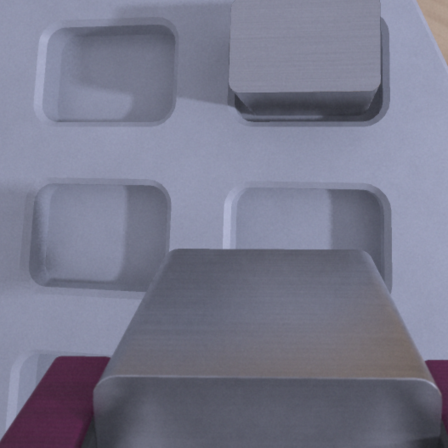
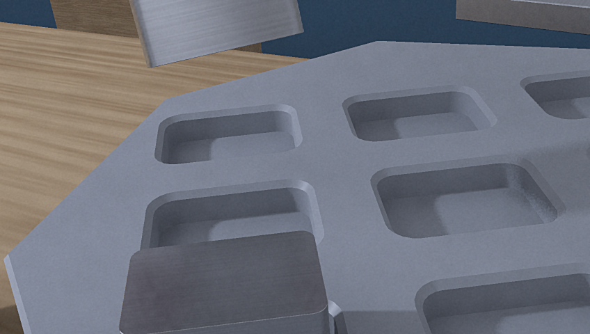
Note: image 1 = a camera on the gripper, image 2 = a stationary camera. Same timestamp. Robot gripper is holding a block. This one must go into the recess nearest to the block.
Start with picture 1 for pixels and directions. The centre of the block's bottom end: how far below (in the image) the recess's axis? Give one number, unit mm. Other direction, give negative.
+8.6
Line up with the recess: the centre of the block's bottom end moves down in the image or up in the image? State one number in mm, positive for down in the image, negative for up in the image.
-8.6
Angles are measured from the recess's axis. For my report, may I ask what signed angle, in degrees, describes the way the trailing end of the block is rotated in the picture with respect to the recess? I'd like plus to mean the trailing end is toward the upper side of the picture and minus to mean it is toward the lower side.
-18°
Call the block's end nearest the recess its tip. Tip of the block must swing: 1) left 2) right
2
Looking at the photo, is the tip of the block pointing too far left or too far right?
It's pointing too far left.
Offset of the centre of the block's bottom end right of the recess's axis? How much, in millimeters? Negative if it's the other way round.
-5.3
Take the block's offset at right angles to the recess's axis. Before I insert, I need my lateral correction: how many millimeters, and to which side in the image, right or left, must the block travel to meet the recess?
5.3 mm, right
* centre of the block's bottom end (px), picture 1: (267, 313)
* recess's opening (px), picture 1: (305, 244)
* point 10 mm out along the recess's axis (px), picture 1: (303, 247)
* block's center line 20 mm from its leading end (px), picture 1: (267, 384)
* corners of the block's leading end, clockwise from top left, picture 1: (162, 248), (374, 249), (368, 375), (168, 373)
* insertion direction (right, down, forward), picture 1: [0.14, 0.12, 0.98]
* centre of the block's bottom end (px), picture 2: (227, 47)
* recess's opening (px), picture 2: (231, 220)
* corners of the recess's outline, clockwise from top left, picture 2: (154, 197), (306, 180), (320, 245), (144, 266)
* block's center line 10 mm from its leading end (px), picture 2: (218, 10)
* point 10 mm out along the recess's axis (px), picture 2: (227, 192)
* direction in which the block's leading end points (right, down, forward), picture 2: [0.22, 0.95, 0.23]
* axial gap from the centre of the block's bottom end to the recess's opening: 50.7 mm
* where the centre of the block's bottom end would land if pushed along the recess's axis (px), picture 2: (247, 202)
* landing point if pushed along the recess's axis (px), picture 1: (288, 272)
